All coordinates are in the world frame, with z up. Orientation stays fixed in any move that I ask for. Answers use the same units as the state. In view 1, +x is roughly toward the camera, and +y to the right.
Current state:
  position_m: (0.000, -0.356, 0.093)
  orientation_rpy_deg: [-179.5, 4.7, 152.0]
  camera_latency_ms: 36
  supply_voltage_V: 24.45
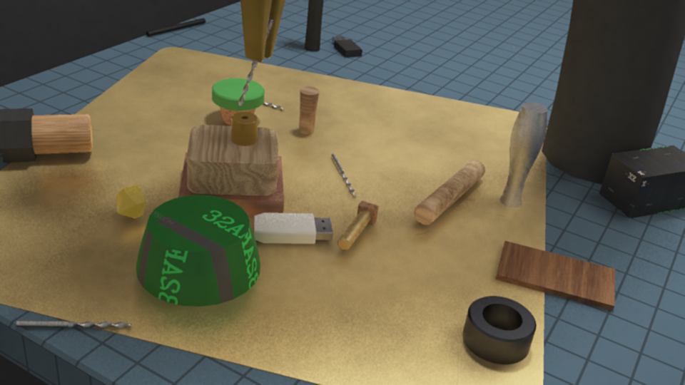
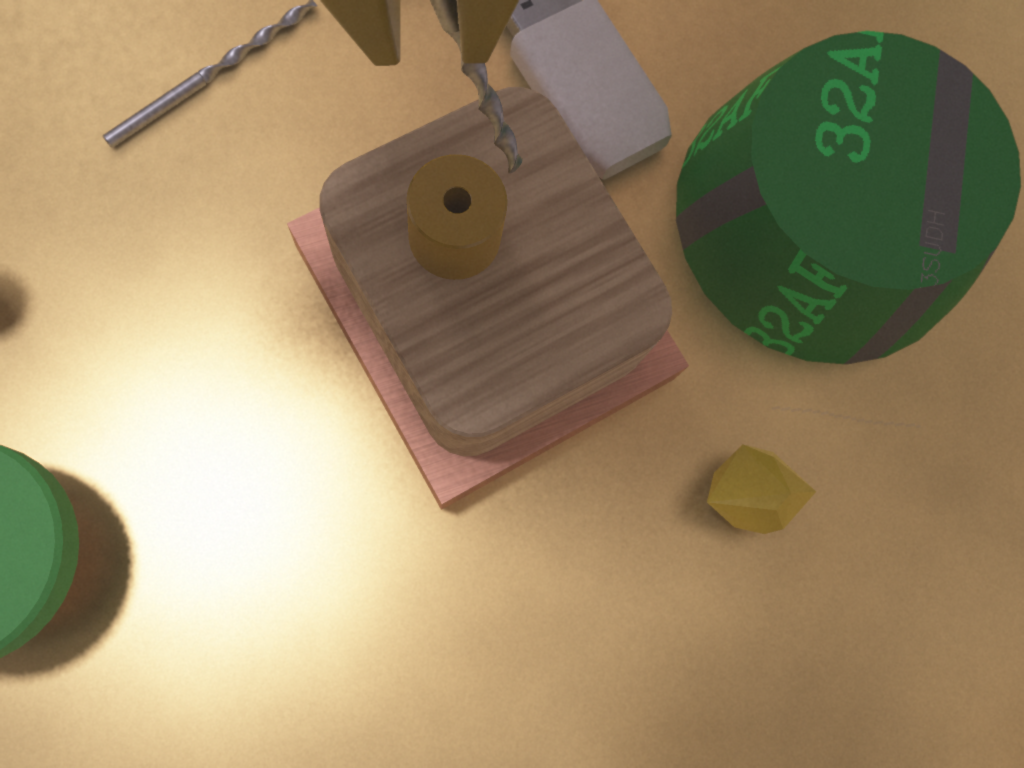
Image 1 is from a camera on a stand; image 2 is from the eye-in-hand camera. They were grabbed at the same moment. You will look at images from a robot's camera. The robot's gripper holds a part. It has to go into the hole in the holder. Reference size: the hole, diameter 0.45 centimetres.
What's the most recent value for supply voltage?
24.45 V
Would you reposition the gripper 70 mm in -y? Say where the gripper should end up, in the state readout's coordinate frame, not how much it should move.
(0.000, -0.426, 0.093)
